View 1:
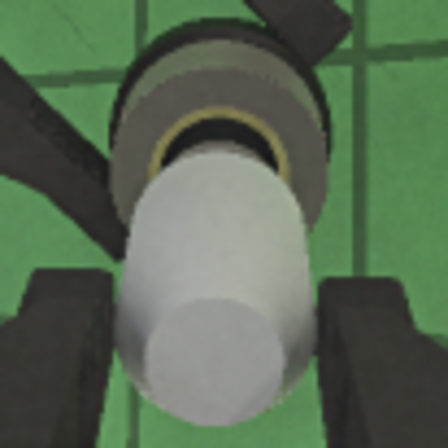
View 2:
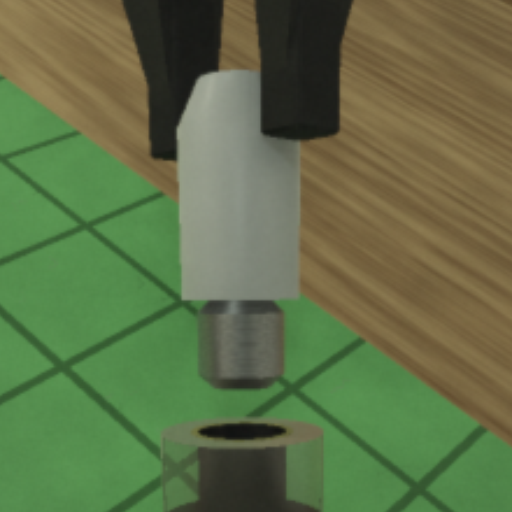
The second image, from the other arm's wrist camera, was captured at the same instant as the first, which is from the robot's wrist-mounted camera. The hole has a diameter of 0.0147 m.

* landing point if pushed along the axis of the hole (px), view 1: [219, 175]
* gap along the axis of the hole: 7.5 mm
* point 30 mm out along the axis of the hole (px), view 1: [217, 263]
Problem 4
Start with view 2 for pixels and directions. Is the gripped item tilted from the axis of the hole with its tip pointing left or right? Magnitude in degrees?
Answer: 0°
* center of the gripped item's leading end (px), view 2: [241, 386]
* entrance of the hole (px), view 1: [219, 175]
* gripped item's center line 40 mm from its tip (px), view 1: [215, 333]
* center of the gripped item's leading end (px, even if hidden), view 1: [218, 194]
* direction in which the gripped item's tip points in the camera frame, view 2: [0.01, 0.98, 0.22]
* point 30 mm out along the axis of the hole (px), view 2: [239, 243]
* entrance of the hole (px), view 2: [242, 431]
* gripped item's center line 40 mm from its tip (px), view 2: [238, 125]
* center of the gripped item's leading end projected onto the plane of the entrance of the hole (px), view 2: [242, 431]
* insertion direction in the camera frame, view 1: [0.02, -0.27, 0.96]
